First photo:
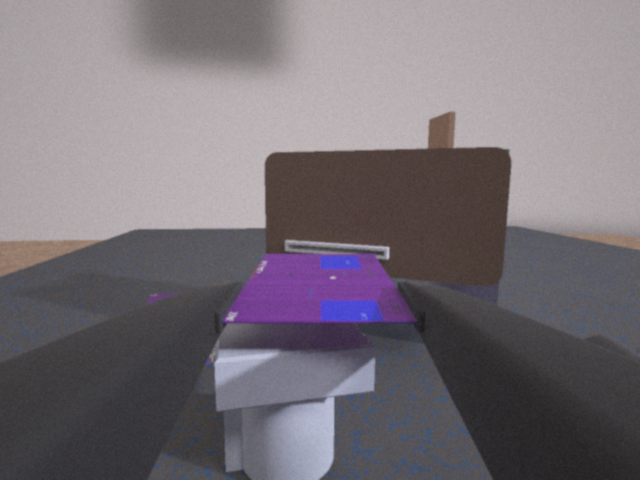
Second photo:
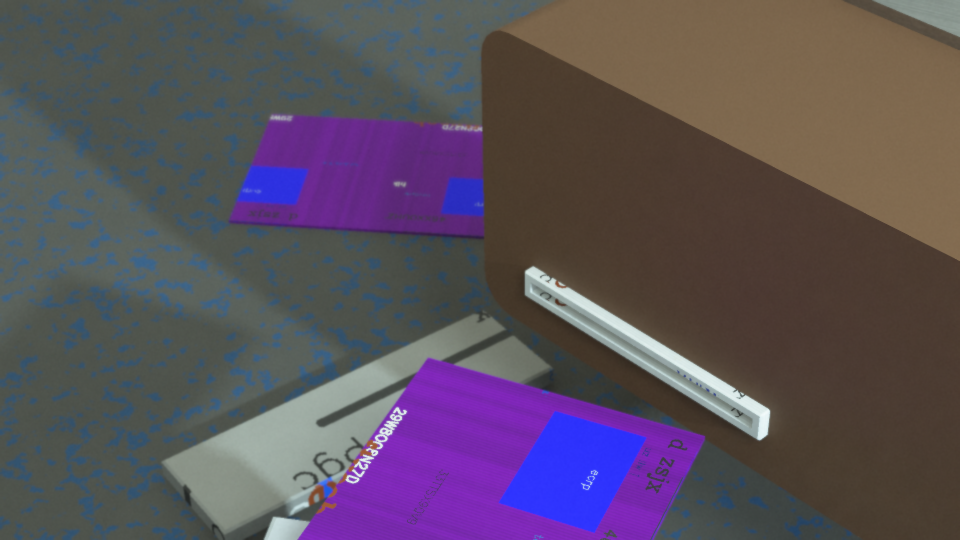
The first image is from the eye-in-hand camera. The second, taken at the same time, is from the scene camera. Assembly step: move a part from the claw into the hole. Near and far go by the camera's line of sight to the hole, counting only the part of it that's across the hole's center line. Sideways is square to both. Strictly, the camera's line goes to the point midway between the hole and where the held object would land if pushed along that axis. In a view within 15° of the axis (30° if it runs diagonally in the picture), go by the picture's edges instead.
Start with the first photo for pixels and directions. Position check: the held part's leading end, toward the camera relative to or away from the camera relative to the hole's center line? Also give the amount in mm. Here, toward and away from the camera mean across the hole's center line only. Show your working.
The first photo: tip at [320, 254], hole at [333, 249]
The second photo: tip at [562, 396], hole at [635, 352]
Let g be the gap along the axis, d the offset away from the first photo's camera, and s the offset downward in the first photo
s ≈ -0.8 mm
In the first photo it looks 7.2 mm out along the axis: 0.37 g + 0.93 d = 7.2
In the second photo it looks 15.4 mm out along the axis: 0.81 g + 0.53 d + 0.23 s = 15.4
Solving: g = 19.2 mm, d = 0.1 mm
Final answer: Away, 0.1 mm

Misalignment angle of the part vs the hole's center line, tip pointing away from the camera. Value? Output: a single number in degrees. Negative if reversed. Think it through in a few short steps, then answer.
Tip at [320, 254]
50 mm back along its center line: [320, 284]
If it were straight, that would be at [271, 278]
The difference has a component of 36.7 px toward the camera
At about 2.35 px/mm, that's 36.7 / 2.35 = 15.6 mm
Its tail end leans asin(15.6 / 50) = 18° that way, so its tip points away from the camera
Final answer: 18

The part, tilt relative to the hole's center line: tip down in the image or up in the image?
Up
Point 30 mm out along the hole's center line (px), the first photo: [312, 260]
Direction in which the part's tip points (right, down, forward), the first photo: [0.00, -0.18, 0.98]
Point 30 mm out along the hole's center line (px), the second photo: [521, 429]
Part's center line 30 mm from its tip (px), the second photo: [494, 507]
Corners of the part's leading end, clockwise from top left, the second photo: [435, 358], [697, 433], [697, 437], [435, 362]
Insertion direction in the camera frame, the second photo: [0.73, -0.43, 0.54]
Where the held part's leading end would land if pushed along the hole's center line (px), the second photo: [634, 348]
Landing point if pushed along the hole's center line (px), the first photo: [332, 248]
